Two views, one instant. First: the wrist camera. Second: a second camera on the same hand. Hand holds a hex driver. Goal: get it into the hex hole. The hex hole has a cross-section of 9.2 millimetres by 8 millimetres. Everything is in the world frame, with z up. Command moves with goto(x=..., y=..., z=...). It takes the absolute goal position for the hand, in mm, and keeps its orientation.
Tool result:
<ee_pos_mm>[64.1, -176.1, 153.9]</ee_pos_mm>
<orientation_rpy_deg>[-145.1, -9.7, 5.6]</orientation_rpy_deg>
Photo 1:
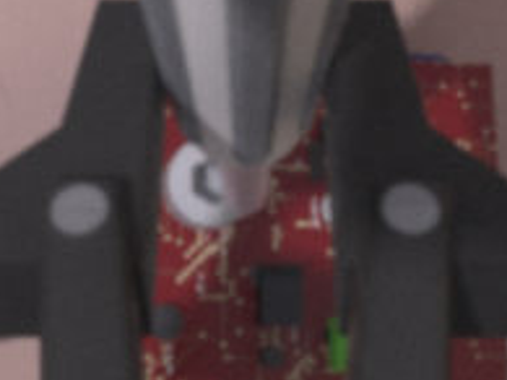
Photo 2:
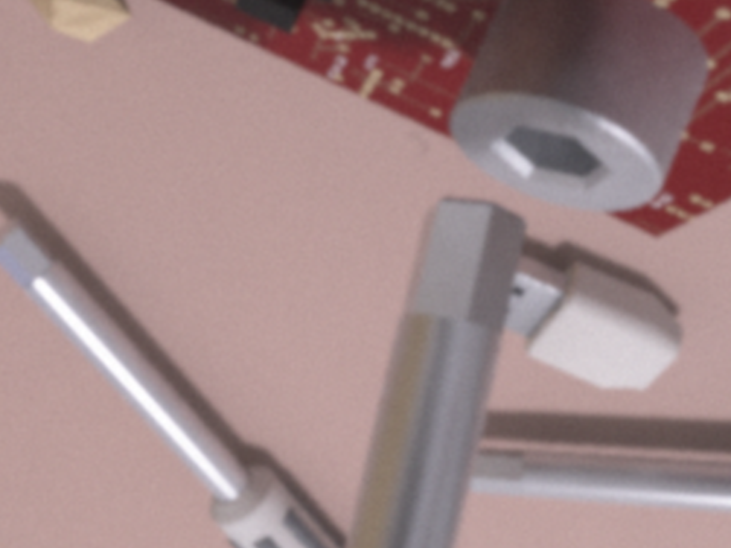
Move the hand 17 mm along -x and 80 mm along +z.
goto(x=47.1, y=-176.1, z=233.9)
